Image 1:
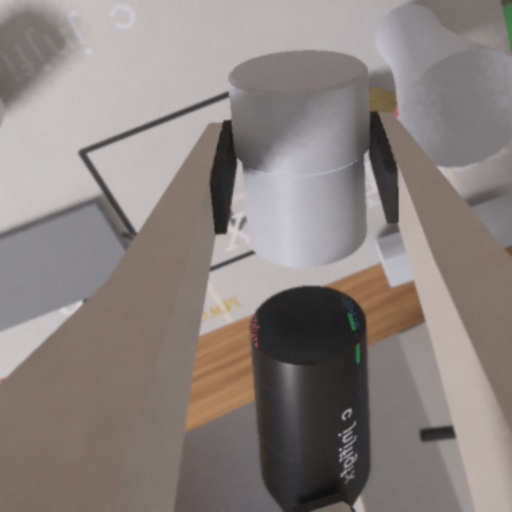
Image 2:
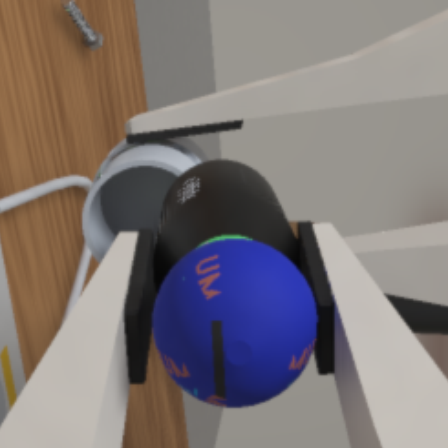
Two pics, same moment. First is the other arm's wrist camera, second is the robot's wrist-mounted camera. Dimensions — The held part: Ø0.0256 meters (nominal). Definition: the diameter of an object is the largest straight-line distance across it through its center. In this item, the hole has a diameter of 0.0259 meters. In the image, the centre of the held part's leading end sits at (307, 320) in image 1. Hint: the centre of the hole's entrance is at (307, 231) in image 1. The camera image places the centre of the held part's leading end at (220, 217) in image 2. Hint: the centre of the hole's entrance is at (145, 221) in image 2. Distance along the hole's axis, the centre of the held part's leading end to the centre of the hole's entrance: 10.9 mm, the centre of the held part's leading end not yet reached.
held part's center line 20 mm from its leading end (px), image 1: (312, 397)
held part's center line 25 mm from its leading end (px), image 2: (225, 249)
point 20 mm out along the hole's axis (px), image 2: (137, 245)
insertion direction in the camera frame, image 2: [-0.02, -0.10, 1.00]
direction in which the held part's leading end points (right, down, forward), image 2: [-0.05, -0.09, 1.00]
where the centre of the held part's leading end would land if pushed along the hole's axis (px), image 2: (220, 206)
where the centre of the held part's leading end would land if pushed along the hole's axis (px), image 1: (305, 276)

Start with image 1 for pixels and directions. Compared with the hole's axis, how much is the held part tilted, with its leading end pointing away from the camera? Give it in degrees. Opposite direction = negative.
+1.5

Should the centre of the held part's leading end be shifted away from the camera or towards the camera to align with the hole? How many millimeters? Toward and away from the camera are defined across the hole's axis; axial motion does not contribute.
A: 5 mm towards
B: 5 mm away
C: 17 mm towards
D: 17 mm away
D

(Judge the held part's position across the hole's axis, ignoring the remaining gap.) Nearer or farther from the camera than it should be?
nearer

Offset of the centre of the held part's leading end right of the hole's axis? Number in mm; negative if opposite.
-1

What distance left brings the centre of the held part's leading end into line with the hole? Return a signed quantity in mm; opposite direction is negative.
-1

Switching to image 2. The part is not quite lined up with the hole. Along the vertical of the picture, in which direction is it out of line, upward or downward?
Upward

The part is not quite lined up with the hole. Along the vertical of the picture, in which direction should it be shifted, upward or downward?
Downward
